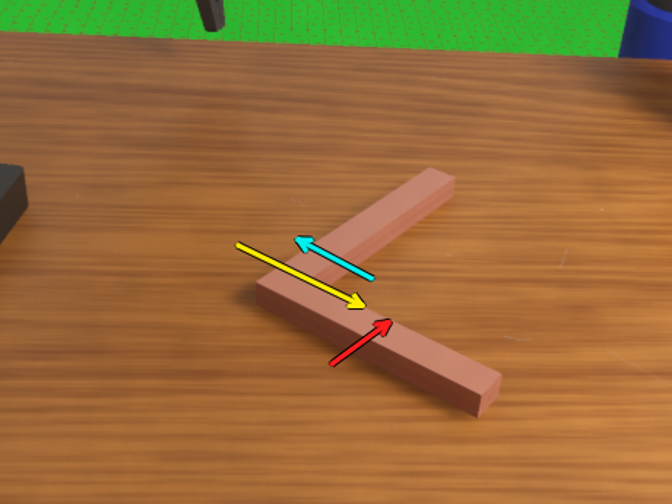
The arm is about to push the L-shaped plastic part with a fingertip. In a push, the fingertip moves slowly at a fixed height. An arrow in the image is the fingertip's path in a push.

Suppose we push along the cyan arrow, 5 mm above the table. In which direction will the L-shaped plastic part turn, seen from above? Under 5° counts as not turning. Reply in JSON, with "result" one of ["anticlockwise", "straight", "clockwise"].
{"result": "straight"}

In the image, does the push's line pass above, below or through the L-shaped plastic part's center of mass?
Through it

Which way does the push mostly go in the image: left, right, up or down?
left

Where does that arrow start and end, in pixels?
From (371, 278) to (298, 239)
